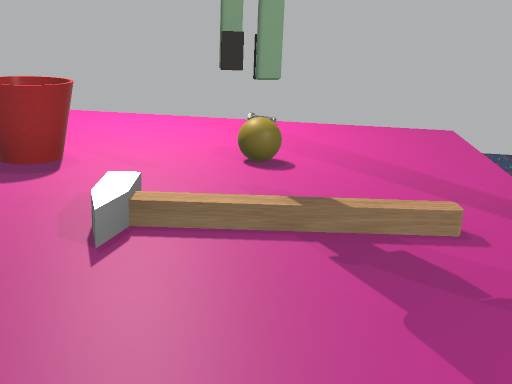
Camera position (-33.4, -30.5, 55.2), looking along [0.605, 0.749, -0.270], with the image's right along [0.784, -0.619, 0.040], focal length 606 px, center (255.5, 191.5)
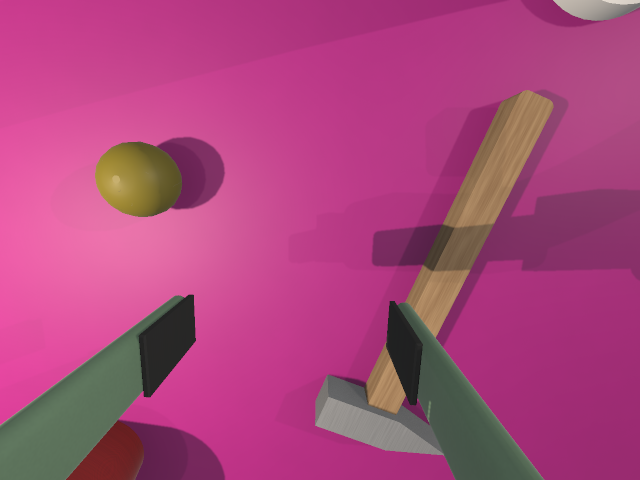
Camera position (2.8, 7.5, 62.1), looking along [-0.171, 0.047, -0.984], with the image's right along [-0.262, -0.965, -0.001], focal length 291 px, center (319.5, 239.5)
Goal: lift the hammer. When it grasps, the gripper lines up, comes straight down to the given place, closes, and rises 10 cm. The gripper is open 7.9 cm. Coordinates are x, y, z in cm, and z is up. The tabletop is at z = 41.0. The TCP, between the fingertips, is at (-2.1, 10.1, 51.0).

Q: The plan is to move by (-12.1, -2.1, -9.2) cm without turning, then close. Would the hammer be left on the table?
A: Yes

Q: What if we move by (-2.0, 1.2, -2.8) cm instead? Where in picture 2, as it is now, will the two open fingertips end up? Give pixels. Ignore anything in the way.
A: (207, 334) and (360, 339)

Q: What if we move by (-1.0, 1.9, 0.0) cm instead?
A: (160, 350) and (348, 356)

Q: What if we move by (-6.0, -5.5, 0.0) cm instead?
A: (360, 411) and (540, 416)

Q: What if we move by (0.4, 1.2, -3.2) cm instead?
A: (197, 289) and (350, 294)
